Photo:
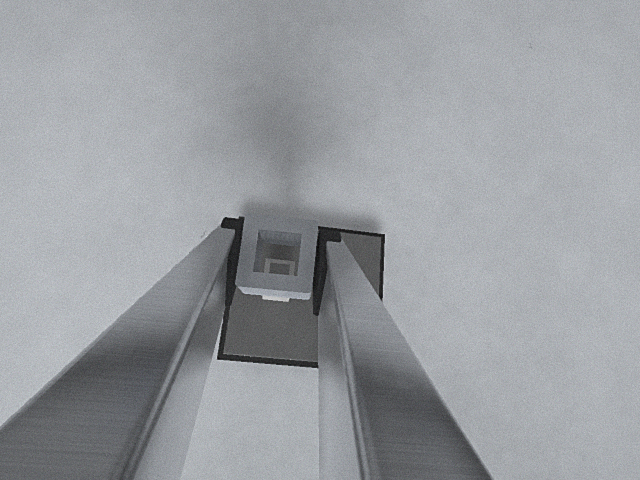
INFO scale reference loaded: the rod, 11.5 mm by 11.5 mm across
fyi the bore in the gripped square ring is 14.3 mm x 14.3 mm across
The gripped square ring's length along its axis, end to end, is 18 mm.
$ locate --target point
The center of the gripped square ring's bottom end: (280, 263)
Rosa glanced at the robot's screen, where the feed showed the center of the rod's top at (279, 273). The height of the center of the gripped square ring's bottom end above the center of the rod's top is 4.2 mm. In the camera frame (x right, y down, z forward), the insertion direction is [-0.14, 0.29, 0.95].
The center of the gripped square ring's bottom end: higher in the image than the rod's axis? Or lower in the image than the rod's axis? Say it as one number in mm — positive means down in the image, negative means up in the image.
-2.7
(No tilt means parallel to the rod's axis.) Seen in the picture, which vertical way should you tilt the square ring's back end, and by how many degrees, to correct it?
Up, 1.9°
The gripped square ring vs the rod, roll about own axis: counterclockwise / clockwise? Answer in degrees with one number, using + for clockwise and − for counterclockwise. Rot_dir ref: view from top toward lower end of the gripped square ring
0.3
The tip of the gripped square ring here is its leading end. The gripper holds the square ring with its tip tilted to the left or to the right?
The tip is tilted to the right.
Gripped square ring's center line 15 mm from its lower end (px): (278, 254)
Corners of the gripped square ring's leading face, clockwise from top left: (251, 228), (316, 235), (310, 300), (241, 293)
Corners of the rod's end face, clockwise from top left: (270, 262), (289, 264), (287, 283), (267, 281)
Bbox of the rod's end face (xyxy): [267, 262, 289, 283]
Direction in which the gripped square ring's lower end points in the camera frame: [-0.06, 0.26, 0.96]
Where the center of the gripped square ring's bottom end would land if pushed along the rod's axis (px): (279, 266)
